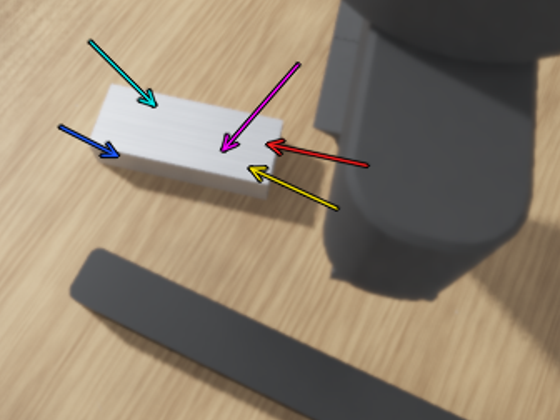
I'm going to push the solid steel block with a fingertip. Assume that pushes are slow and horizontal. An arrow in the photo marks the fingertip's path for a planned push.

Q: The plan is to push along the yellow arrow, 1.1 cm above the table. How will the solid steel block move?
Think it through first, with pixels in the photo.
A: The push goes from (336, 208) to (250, 168).
In the photo, it goes mostly left.
The center of mass is at (188, 141).
The push's line passes through the center of mass.
Pushing left, through the center of mass, slides it with almost no turn.
Answer: It slides along with almost no turn.
